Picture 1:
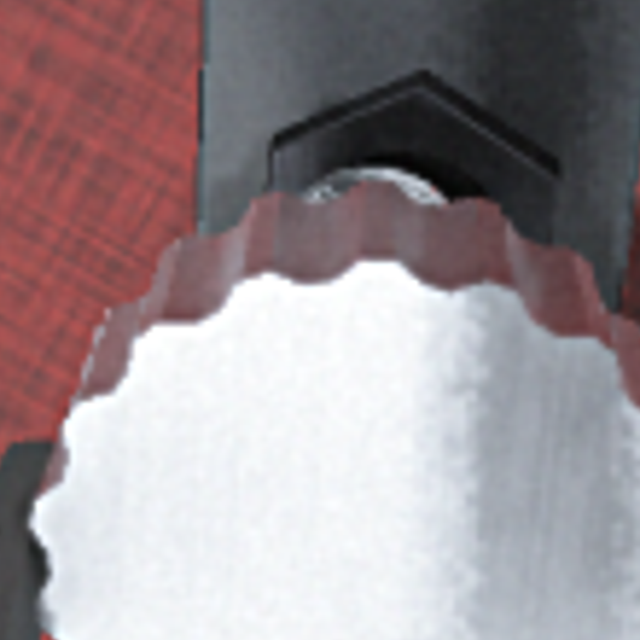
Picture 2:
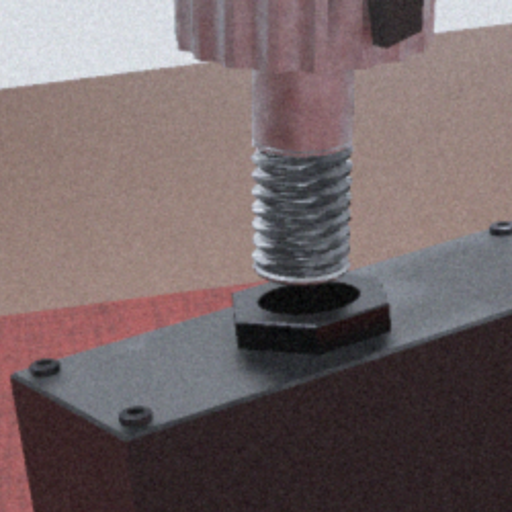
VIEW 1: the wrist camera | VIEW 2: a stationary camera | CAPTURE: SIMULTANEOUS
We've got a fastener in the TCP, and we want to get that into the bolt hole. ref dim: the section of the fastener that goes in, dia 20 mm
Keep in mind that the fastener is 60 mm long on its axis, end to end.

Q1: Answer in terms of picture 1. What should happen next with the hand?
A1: Tilt the fastener's rear end 6° left and 3° farther from the camera, pivoting on its leading end. Shift the fastener 3 mm right. Then guide it straight in.
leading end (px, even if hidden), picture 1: [370, 252]
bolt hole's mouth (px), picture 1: [406, 244]
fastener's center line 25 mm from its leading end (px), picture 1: [369, 358]
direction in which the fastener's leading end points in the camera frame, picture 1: [0.02, -0.35, 0.94]
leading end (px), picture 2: [301, 269]
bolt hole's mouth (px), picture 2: [308, 297]
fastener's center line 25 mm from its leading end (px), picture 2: [302, 142]
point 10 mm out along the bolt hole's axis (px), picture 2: [305, 247]
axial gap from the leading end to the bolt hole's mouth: 5 mm
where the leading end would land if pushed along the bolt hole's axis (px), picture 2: [302, 292]
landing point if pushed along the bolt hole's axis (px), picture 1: [375, 233]
